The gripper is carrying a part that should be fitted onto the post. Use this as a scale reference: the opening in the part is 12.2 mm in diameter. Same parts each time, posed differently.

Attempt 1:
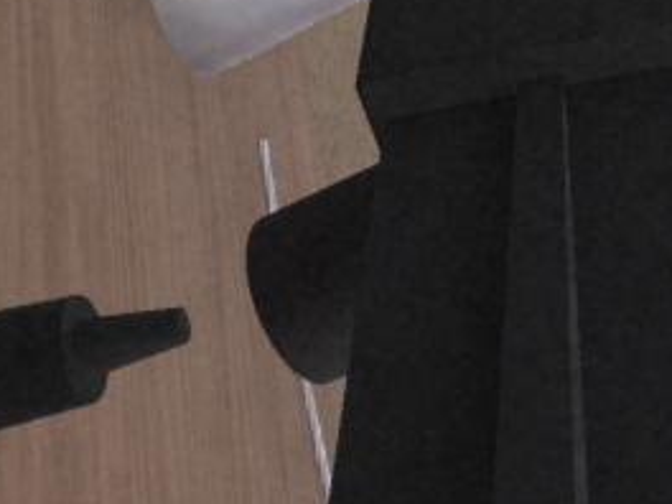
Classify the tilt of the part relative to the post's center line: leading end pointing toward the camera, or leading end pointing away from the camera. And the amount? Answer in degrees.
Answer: 10.7 deg away
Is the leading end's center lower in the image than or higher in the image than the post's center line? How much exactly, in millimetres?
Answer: 0 mm
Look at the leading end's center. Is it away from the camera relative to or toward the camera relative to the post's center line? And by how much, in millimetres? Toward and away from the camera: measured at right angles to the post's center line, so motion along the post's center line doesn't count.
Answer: 0 mm
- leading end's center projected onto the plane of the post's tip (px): (183, 326)

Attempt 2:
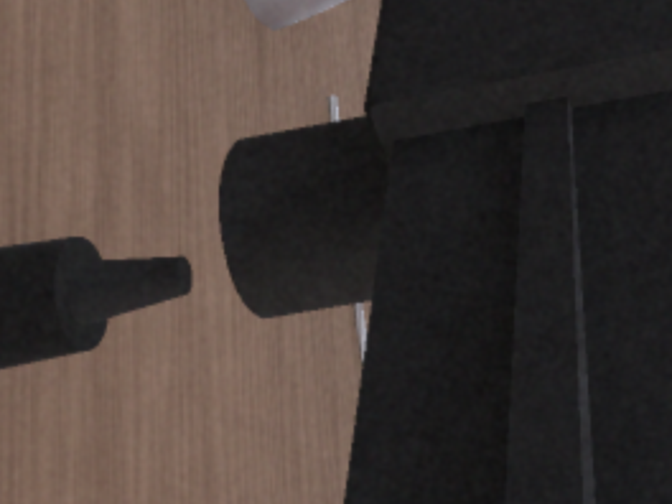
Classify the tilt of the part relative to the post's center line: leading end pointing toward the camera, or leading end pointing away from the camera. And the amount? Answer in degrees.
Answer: 0.0 deg
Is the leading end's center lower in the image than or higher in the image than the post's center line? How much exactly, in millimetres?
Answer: 3 mm higher
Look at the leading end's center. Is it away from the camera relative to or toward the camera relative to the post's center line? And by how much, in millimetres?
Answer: 4 mm away
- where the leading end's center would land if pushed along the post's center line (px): (197, 237)

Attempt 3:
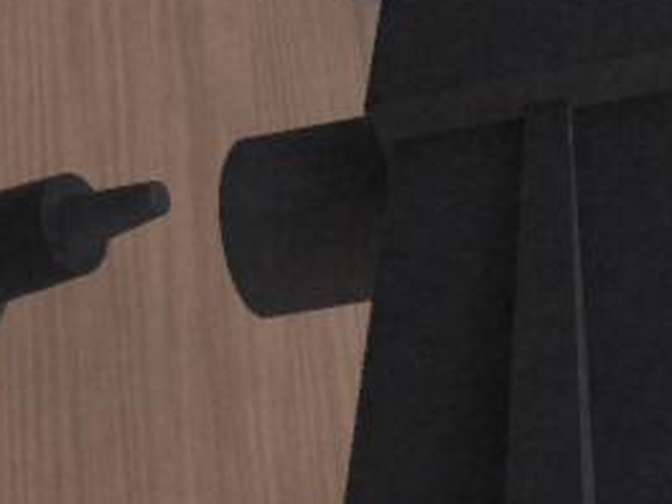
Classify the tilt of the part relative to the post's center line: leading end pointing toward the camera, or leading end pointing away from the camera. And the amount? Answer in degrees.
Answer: 8.1 deg toward
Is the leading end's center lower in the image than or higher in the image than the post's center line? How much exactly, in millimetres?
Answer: 5 mm lower
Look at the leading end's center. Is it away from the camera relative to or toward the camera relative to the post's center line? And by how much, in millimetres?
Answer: 2 mm toward
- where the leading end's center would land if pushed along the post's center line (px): (161, 254)

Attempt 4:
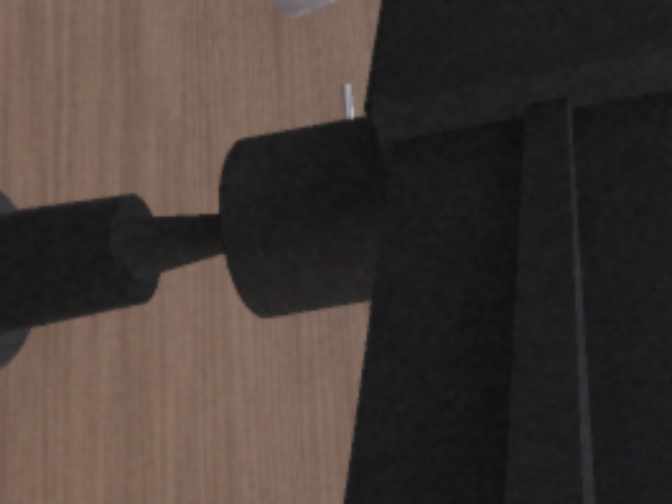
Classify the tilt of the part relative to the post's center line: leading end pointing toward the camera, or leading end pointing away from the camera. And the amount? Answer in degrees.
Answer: 0.0 deg
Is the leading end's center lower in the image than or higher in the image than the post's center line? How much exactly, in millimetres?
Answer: 0 mm
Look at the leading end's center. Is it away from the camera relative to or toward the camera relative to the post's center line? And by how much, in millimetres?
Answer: 0 mm
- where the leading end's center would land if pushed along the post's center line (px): (235, 231)

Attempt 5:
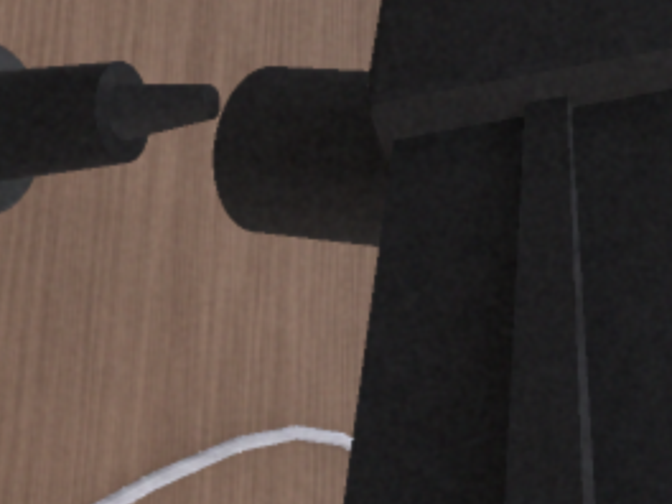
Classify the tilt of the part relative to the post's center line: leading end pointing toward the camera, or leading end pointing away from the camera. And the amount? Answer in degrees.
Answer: 11.8 deg away
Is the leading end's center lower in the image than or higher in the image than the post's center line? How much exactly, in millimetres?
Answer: 5 mm lower
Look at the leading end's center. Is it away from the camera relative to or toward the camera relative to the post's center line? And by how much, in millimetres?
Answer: 4 mm away
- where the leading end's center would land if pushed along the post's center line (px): (237, 151)

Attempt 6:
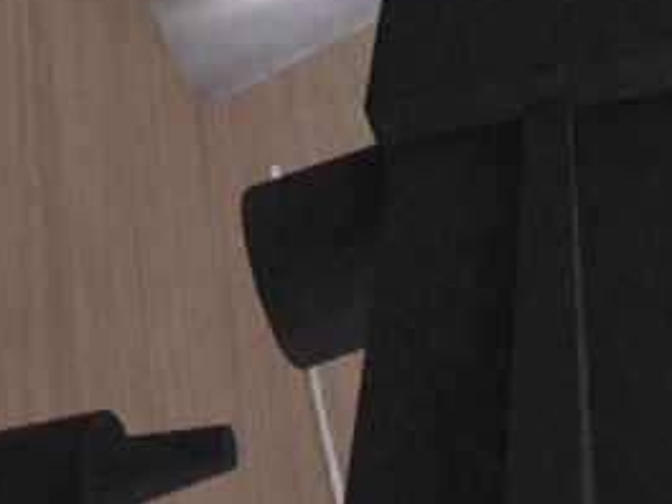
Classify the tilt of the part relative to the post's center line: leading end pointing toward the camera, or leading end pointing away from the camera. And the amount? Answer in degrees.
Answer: 5.0 deg toward
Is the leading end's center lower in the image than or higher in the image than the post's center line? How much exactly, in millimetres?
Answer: 12 mm higher
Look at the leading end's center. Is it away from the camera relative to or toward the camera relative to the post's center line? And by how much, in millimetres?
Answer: 10 mm away
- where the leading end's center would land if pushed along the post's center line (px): (243, 286)

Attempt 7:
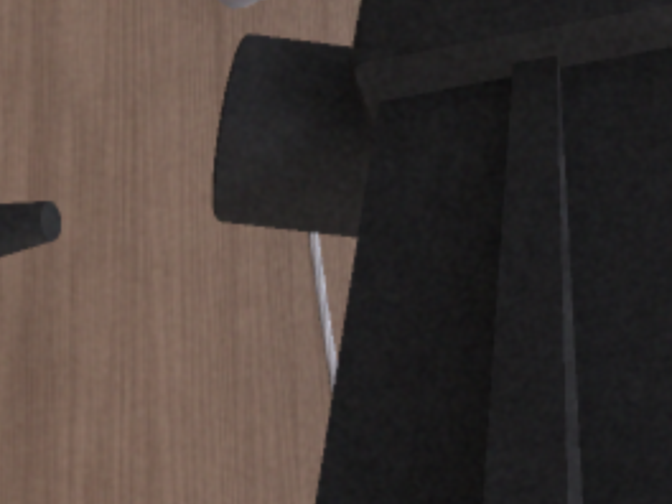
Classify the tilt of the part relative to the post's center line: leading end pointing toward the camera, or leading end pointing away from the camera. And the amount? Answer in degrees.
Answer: 12.9 deg toward
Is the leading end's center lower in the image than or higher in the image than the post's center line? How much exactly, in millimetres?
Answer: 5 mm higher
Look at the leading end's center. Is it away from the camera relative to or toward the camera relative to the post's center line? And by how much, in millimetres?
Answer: 5 mm away
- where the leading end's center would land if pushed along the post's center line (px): (71, 156)

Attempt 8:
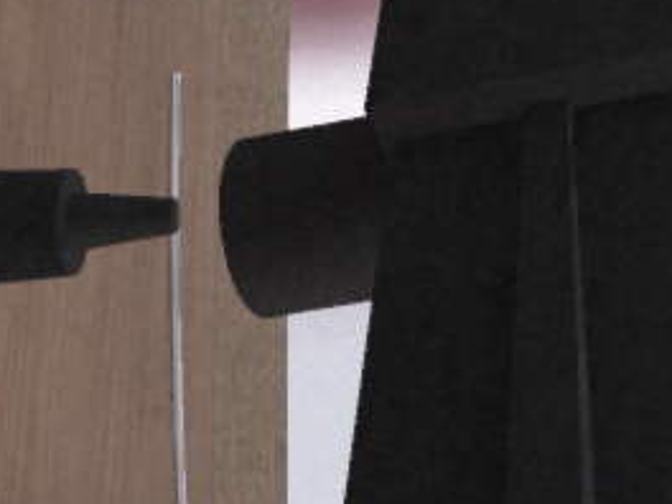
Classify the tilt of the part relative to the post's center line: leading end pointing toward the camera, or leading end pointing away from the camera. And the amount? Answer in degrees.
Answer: 10.2 deg away
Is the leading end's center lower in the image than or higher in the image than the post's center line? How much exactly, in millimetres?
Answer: 1 mm lower
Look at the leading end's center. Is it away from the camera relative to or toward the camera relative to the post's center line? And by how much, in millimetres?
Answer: 5 mm toward
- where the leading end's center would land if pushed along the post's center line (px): (161, 233)
